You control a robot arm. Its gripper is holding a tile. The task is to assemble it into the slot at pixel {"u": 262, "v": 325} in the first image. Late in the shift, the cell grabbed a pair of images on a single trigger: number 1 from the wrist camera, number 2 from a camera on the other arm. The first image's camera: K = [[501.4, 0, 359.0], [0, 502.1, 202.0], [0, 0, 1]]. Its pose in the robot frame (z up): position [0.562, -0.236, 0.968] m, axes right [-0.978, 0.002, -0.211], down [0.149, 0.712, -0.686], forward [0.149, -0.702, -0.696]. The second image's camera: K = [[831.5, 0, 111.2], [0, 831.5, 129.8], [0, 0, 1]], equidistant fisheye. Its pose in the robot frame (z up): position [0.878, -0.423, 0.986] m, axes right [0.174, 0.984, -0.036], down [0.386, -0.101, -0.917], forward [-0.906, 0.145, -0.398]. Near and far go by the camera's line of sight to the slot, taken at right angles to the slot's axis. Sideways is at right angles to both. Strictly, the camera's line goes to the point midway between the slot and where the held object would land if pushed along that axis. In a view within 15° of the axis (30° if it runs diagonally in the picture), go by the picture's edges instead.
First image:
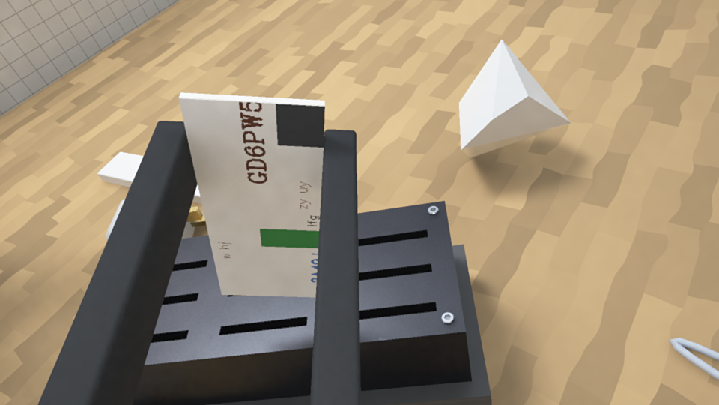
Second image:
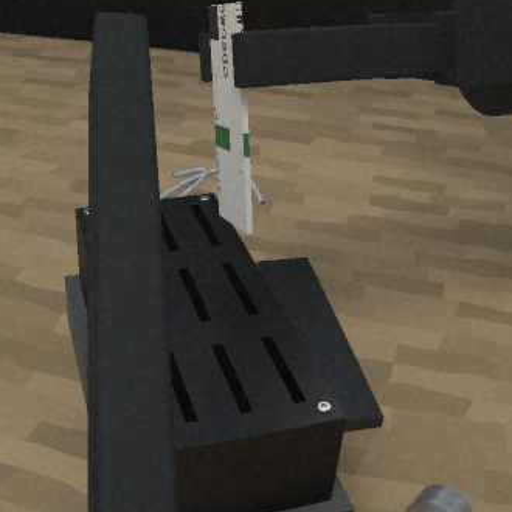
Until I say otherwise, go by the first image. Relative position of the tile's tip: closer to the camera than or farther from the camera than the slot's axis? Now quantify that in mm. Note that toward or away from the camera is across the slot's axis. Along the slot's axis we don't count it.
Closer, 6.8 mm
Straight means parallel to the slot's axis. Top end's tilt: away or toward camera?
toward
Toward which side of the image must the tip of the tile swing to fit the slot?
Right
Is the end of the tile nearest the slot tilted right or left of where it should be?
left
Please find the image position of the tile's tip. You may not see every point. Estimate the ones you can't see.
(270, 293)
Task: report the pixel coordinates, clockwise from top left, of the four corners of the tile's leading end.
(222, 289), (318, 292), (318, 297), (221, 294)
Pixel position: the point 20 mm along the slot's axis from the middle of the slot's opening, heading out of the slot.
(243, 296)
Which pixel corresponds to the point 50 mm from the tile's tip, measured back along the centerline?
(261, 192)
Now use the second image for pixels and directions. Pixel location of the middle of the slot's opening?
(239, 287)
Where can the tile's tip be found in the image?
(235, 224)
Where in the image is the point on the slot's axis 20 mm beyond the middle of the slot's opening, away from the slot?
(241, 241)
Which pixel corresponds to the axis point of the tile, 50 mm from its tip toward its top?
(229, 90)
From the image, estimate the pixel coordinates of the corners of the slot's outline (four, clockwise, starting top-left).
(220, 263), (230, 262), (258, 313), (248, 315)
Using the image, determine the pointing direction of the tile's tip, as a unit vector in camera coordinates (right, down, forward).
[0.07, 0.99, 0.12]
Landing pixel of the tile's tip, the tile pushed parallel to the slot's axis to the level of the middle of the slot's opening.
(233, 271)
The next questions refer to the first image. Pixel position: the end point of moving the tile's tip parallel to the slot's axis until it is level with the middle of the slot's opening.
(289, 325)
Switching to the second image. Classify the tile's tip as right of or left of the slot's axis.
Left
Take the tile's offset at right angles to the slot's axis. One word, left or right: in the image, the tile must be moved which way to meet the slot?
right
